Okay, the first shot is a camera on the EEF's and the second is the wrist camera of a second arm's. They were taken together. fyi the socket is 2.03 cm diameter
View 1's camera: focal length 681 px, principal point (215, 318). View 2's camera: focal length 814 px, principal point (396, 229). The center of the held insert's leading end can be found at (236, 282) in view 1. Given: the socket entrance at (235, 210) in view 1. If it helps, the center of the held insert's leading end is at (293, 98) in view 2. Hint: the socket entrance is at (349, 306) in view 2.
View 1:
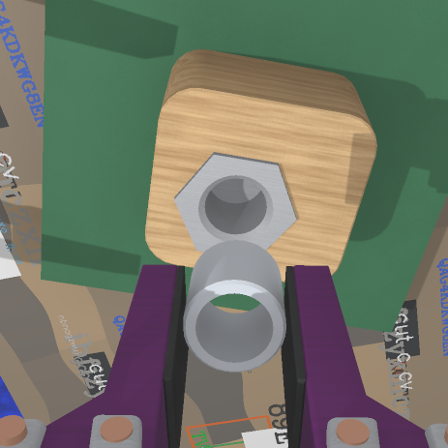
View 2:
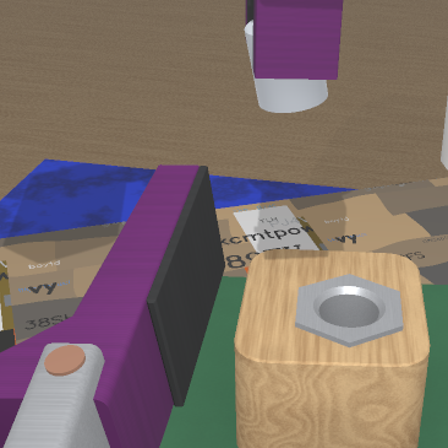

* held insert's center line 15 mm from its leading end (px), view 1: (234, 312)
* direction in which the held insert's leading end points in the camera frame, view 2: [0.09, 0.84, 0.53]
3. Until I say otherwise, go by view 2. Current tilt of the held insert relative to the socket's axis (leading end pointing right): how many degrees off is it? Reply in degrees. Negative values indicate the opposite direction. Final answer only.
10
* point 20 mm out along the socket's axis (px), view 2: (352, 254)
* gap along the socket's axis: 73.1 mm
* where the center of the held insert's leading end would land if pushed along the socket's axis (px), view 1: (236, 151)
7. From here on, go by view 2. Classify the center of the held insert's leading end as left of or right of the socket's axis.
left
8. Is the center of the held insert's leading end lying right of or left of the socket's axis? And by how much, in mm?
19.9 mm left
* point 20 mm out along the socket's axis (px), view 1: (235, 241)
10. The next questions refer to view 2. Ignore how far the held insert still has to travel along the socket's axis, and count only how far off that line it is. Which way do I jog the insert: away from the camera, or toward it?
away
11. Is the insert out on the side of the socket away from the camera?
No
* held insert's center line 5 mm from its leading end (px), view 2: (290, 82)
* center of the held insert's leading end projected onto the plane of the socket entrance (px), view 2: (289, 309)
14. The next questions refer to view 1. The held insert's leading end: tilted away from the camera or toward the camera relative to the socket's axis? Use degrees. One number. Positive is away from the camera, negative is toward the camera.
10
